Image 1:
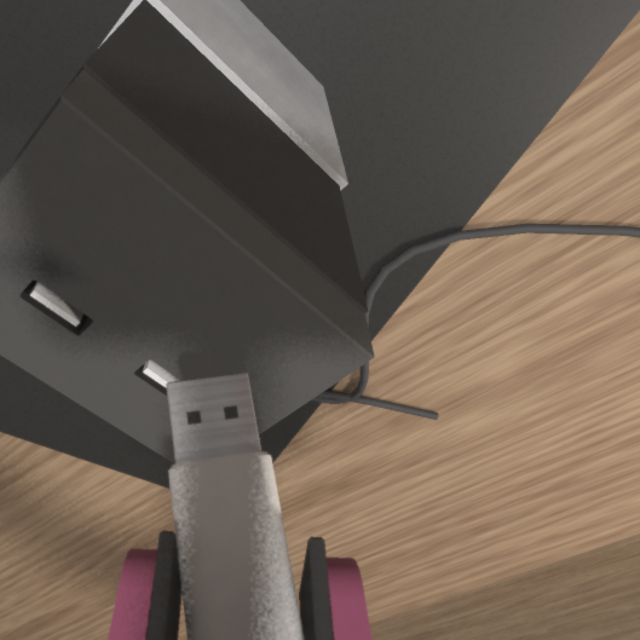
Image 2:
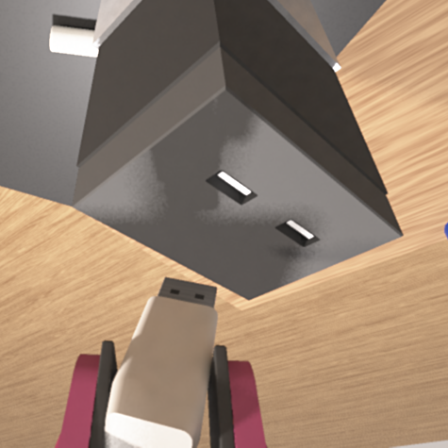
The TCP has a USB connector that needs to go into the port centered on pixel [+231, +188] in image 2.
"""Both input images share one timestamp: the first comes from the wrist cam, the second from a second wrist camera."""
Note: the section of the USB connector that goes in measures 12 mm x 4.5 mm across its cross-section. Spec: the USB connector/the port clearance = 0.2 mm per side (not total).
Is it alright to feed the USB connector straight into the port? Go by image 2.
No. Tilt the USB connector's tail end 7° right and 32° away from the camera, pivoting on its tip. Twist it 41° clockwise, as seen from its tail end. Move the USB connector 11.1 mm right and 15.1 mm towards the camera. Then push it straight in.
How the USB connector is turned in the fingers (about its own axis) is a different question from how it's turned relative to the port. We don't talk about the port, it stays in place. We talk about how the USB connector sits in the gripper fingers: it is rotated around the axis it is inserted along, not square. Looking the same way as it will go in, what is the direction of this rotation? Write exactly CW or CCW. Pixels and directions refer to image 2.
CW
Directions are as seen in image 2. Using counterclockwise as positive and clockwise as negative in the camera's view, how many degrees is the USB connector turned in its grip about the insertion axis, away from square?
-4°
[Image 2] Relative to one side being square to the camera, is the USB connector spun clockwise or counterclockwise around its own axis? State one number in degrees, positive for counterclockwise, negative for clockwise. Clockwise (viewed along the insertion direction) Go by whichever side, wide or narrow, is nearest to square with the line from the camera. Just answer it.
+8
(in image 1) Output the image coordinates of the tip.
[206, 381]
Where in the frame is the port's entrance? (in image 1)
[167, 384]
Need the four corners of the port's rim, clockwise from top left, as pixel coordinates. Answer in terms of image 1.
[132, 373], [149, 359], [201, 394], [184, 407]
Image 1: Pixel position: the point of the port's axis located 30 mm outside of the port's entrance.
[140, 525]
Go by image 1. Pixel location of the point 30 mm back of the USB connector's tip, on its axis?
[239, 603]
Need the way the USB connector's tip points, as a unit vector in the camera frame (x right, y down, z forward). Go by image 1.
[-0.14, -0.91, 0.39]
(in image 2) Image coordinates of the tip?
[189, 289]
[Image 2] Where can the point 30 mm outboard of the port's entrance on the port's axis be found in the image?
[248, 315]
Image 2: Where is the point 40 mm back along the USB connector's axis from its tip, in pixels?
[150, 433]
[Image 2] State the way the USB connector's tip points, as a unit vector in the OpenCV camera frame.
[0.24, -0.28, 0.93]
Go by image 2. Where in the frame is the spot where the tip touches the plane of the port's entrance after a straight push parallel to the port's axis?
[187, 231]
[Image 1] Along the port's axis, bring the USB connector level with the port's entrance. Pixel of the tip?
[214, 315]
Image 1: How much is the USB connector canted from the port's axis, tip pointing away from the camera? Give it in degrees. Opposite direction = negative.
-29
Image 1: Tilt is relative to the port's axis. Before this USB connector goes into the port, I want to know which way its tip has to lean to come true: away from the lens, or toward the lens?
Away from the lens
